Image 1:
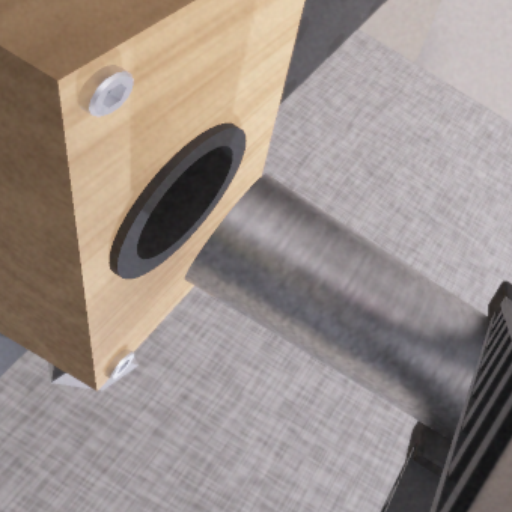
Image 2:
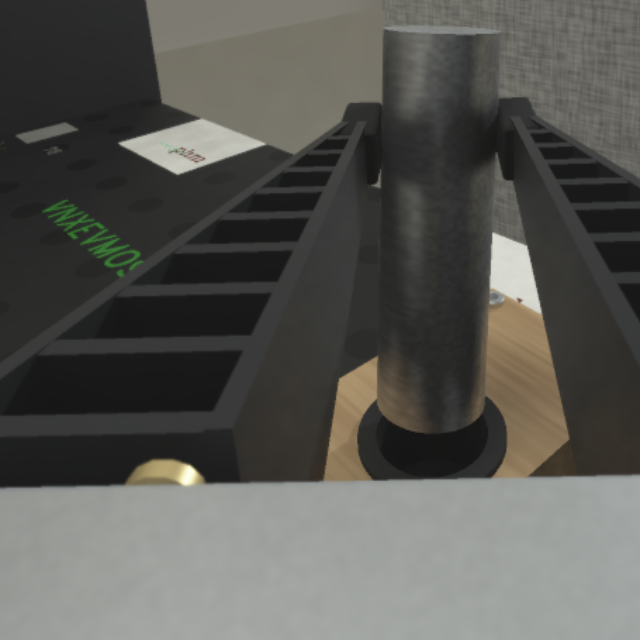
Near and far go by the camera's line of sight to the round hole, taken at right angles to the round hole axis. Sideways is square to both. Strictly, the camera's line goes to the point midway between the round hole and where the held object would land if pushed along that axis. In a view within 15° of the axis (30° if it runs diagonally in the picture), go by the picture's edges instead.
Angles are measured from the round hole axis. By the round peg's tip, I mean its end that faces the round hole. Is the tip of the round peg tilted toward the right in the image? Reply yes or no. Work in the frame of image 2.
no

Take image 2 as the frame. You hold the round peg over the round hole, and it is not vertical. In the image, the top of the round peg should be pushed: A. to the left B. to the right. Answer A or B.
A

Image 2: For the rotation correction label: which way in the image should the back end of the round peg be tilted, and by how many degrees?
Left, 4°

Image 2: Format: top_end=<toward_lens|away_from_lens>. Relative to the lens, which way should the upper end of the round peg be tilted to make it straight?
top_end=toward_lens
